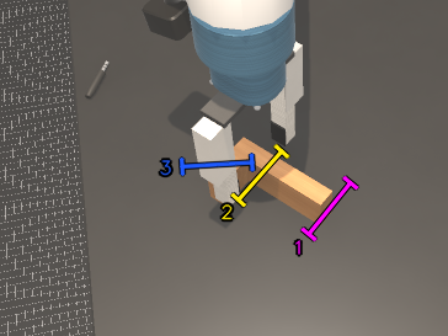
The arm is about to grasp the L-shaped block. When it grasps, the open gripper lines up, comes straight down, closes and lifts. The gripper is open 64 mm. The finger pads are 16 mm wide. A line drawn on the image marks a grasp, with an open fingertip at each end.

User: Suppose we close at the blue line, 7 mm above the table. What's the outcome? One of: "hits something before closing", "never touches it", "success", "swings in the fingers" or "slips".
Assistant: hits something before closing
